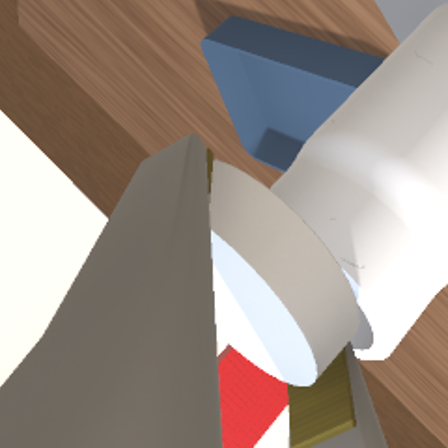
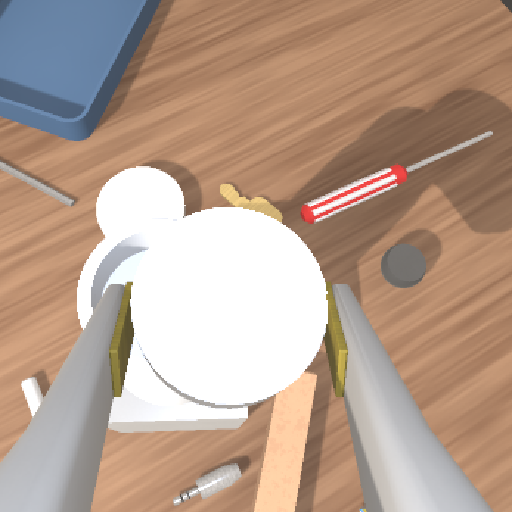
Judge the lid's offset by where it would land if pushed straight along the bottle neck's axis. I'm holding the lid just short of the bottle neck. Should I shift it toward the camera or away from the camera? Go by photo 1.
I should shift it away from the camera.
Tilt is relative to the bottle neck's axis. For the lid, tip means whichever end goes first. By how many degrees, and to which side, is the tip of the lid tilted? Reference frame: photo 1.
2° to the right
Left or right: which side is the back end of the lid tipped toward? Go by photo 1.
Left
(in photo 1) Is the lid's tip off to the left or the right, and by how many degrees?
The right, 2°
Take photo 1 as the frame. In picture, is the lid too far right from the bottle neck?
No
